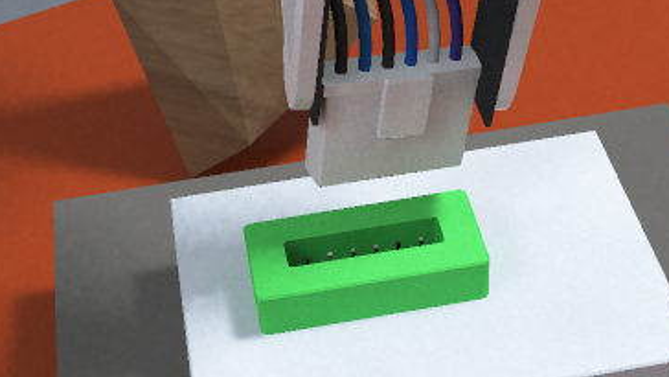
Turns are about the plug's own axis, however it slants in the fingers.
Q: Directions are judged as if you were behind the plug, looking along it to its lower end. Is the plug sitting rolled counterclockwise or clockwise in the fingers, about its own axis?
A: Counterclockwise

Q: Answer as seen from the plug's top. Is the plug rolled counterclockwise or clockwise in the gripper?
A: Counterclockwise

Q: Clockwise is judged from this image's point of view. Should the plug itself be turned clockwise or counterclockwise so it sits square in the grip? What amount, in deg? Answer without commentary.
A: 13° clockwise

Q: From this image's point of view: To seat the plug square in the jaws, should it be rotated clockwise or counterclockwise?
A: Clockwise

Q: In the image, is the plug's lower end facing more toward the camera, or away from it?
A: Away
